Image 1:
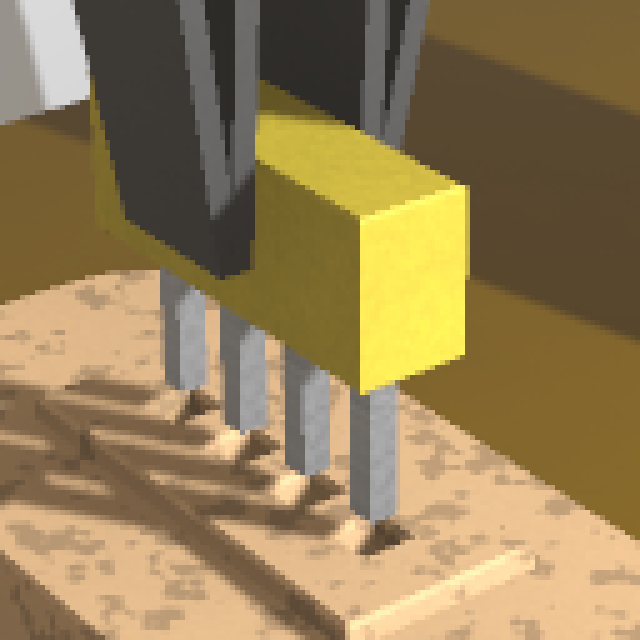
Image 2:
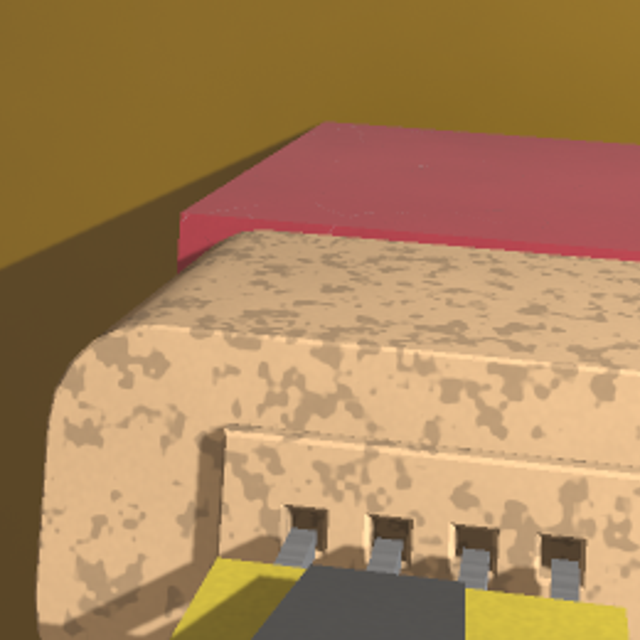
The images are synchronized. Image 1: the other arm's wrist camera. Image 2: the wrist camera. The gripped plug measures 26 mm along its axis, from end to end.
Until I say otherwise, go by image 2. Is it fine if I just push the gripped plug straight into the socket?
Yes. It's lined up and straight, so push it straight in.
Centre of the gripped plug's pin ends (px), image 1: [276, 444]
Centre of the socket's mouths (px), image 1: [273, 466]
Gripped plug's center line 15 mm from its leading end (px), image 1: [272, 265]
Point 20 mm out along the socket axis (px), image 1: [269, 226]
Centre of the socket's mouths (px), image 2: [430, 546]
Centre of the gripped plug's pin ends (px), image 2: [432, 558]
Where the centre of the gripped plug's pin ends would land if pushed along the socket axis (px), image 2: [434, 547]
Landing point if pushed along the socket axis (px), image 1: [276, 468]
